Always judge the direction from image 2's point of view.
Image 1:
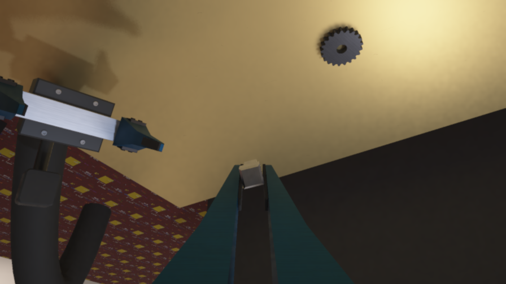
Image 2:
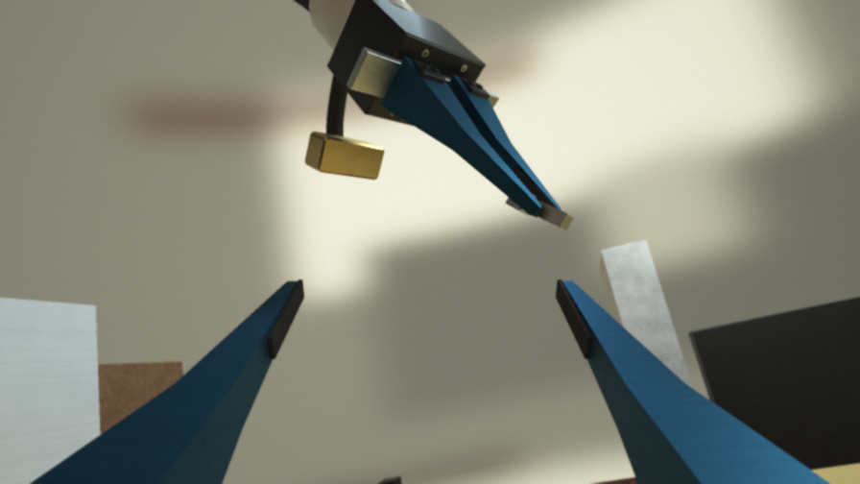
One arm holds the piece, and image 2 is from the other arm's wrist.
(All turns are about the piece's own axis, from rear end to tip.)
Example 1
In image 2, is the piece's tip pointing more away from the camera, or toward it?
toward
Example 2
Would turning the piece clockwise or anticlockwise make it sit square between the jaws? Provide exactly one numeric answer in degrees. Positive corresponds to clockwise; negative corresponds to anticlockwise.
-14
